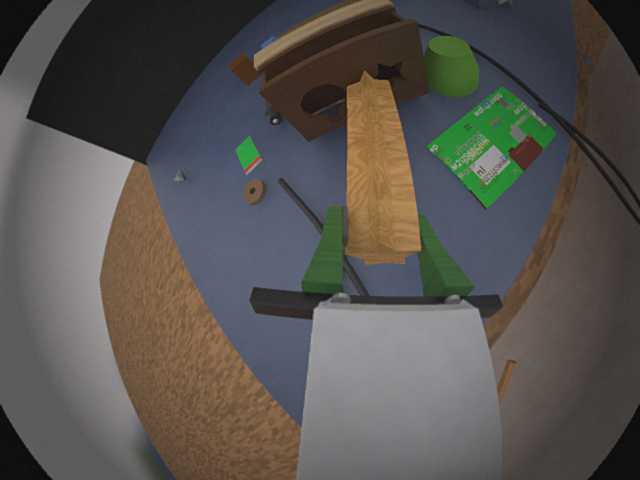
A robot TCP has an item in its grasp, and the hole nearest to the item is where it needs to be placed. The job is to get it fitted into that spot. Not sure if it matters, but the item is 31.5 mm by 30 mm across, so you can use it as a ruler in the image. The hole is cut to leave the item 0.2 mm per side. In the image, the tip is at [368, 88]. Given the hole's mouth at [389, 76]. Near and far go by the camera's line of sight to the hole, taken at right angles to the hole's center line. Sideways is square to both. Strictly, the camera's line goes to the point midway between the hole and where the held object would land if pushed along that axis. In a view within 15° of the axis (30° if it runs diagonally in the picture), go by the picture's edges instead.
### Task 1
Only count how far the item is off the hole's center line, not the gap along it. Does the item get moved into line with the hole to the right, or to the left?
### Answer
right

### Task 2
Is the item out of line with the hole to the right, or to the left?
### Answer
left

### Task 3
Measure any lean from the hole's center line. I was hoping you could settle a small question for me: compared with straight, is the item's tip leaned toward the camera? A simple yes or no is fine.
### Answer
No

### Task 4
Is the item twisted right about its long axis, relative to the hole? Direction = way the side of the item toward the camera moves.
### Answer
yes

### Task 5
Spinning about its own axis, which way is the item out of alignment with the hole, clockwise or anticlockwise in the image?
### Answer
It's out clockwise.

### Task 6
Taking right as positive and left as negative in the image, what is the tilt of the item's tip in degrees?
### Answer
9.7°

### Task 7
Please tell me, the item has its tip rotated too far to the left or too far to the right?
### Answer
Too far to the right.
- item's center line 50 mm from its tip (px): [374, 128]
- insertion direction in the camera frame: [-0.21, -0.94, 0.27]
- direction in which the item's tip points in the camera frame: [0.08, -0.93, 0.36]
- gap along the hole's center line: 6 mm
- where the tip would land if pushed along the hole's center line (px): [366, 84]
